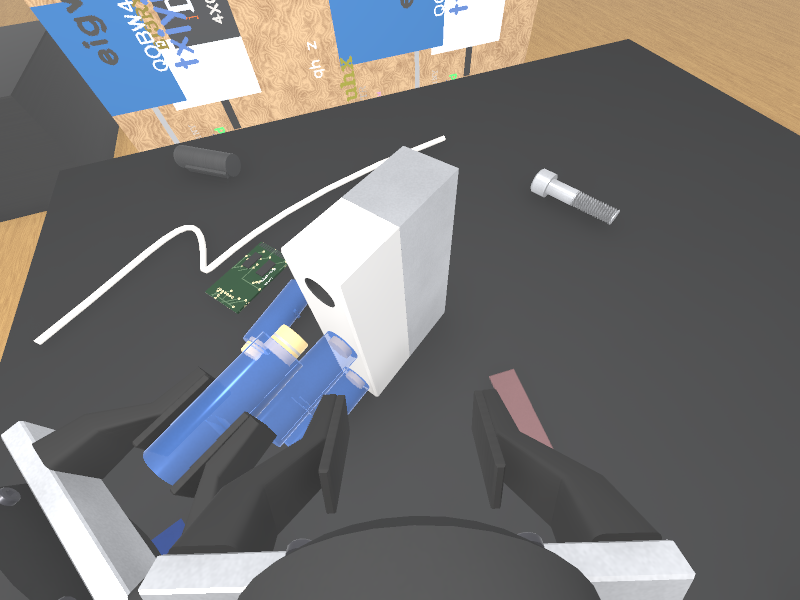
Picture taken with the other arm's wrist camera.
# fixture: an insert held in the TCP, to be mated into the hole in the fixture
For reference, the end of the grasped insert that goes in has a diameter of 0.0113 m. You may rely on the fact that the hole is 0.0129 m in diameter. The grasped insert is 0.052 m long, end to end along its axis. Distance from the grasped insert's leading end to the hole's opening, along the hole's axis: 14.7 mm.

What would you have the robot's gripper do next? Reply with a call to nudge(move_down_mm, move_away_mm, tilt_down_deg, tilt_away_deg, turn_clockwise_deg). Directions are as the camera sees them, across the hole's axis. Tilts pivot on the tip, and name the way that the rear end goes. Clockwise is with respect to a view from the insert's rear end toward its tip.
nudge(-4.5, -6.4, -2, -4, 0)
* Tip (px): [296, 334]
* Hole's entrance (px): [319, 292]
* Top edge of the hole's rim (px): [305, 279]
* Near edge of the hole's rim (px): [323, 288]
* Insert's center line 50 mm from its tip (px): [175, 463]
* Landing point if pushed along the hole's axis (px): [325, 305]
